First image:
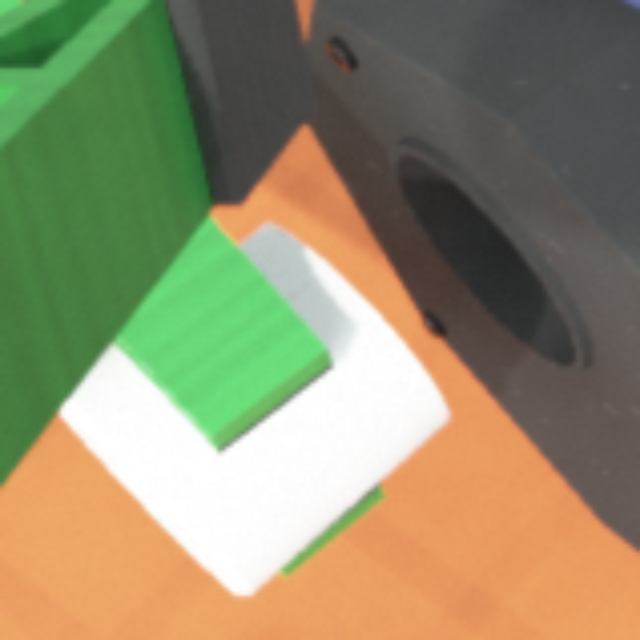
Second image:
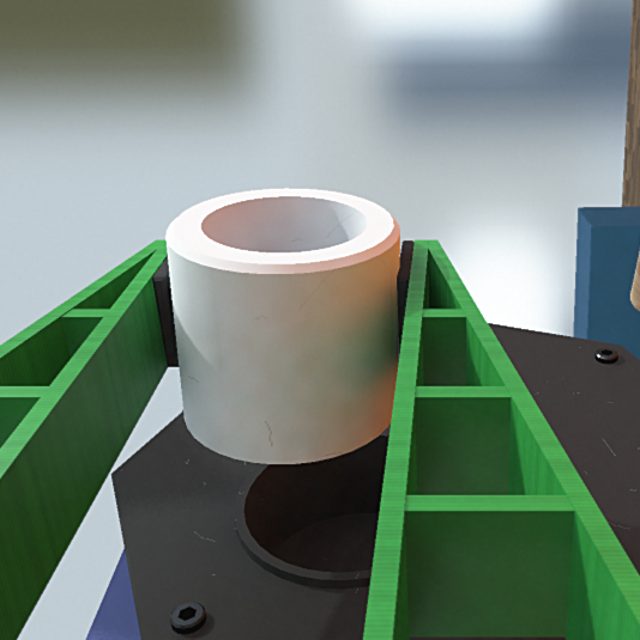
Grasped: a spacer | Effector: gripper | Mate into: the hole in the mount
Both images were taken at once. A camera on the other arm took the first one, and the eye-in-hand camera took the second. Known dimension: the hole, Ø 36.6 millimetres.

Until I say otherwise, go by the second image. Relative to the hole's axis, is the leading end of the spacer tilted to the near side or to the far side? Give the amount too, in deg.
near side, 1°
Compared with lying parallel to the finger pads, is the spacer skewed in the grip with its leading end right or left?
left
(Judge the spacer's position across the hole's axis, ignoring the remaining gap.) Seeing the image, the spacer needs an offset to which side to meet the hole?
The right
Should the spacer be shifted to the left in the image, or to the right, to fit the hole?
It should be shifted to the right.
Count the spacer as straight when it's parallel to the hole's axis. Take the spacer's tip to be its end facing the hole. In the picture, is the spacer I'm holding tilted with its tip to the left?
Yes
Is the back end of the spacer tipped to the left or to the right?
right
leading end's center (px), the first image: (356, 324)
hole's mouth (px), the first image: (485, 262)
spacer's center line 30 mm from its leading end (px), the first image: (155, 491)
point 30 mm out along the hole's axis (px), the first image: (296, 407)
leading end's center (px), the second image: (293, 402)
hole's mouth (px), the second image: (352, 496)
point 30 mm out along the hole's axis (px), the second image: (341, 345)
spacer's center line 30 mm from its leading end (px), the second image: (285, 230)
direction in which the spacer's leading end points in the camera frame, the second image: [-0.04, 0.91, 0.42]
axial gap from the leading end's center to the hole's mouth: 19 mm
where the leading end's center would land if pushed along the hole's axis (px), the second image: (302, 496)
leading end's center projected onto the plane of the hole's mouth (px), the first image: (477, 232)
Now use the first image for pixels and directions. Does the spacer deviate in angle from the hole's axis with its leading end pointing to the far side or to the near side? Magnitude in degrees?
near side, 1°
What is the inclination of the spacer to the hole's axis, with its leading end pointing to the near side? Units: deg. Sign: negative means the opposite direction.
+1
